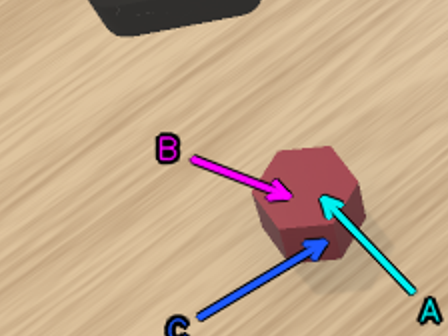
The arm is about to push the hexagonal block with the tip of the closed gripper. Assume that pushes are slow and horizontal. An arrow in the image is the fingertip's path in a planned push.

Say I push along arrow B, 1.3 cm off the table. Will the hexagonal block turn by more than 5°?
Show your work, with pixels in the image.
The push goes from (193, 159) to (287, 195).
In the image, it goes mostly right.
The center of mass is at (309, 205).
The push's line passes through the center of mass.
Pushing right, through the center of mass, slides it with almost no turn.
Answer: No.
